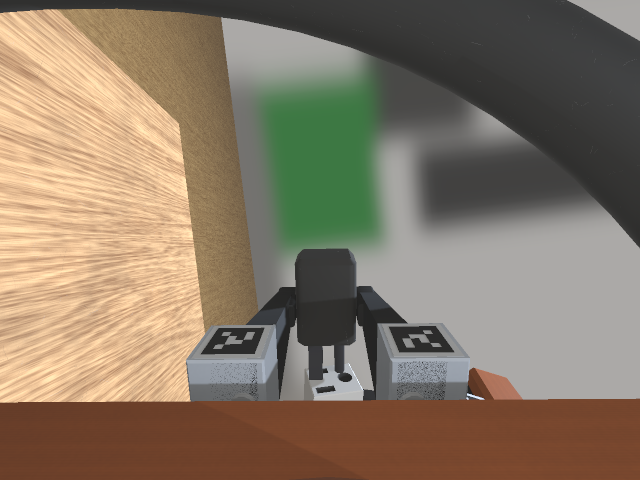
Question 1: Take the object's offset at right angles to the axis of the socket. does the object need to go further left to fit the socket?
no
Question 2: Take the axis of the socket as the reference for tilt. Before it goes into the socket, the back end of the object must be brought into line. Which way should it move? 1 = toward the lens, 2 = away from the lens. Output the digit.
1
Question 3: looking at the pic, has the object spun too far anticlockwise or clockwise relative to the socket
clockwise
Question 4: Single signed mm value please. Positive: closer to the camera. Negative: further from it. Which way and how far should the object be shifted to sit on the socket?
3.9
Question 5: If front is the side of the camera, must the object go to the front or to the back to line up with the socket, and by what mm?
To the front, 3.9 mm.
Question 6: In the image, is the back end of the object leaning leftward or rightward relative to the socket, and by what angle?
Leftward, 3°
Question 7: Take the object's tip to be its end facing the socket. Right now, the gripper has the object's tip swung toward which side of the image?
Right
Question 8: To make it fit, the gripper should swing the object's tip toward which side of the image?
Left
